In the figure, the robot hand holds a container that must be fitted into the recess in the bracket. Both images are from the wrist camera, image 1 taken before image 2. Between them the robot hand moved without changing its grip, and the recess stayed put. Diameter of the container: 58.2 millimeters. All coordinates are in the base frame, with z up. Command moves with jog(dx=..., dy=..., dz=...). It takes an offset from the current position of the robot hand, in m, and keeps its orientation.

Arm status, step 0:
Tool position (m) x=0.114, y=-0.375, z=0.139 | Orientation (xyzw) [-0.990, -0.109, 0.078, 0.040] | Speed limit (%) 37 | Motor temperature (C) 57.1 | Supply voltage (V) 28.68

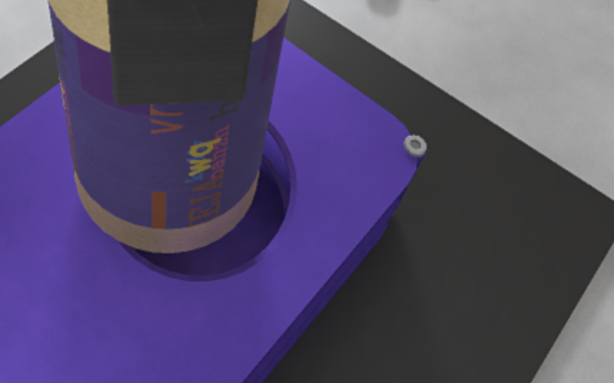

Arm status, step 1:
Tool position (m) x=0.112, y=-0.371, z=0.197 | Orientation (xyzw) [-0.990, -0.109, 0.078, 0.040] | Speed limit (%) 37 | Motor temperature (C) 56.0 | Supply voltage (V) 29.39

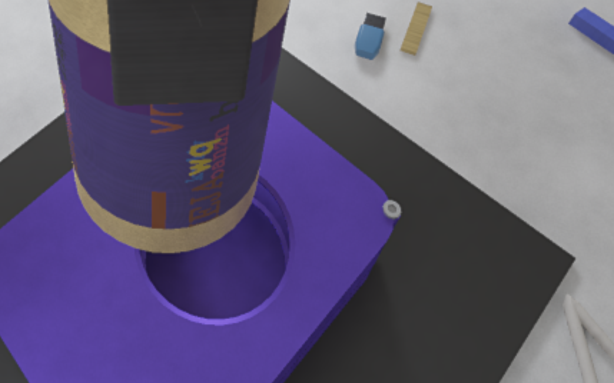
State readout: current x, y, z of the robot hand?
x=0.112, y=-0.371, z=0.197
